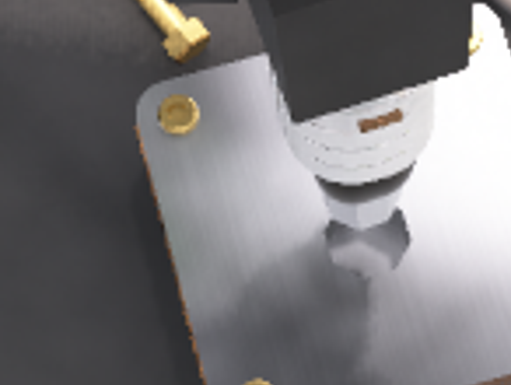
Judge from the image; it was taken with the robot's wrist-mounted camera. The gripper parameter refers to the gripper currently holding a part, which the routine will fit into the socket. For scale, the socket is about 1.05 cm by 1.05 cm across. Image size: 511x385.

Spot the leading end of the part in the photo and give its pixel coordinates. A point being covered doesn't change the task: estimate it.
(361, 194)
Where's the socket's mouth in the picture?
(367, 236)
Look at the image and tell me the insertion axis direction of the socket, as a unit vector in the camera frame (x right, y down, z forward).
[-0.01, 0.24, 0.97]
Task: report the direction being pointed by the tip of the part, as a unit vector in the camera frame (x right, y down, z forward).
[0.01, 0.34, 0.94]
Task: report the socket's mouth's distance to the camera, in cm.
15.0 cm
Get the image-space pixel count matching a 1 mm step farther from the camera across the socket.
7.5
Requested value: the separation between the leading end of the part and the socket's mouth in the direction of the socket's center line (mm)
9 mm
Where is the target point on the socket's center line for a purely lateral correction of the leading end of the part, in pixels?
(367, 214)
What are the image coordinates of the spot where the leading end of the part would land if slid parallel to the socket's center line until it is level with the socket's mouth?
(361, 216)
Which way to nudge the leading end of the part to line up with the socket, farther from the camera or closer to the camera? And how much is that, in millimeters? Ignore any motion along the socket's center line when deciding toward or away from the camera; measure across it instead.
closer, 3 mm
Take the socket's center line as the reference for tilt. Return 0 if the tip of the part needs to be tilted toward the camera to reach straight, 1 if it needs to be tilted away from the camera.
1
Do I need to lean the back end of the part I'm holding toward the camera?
Yes.
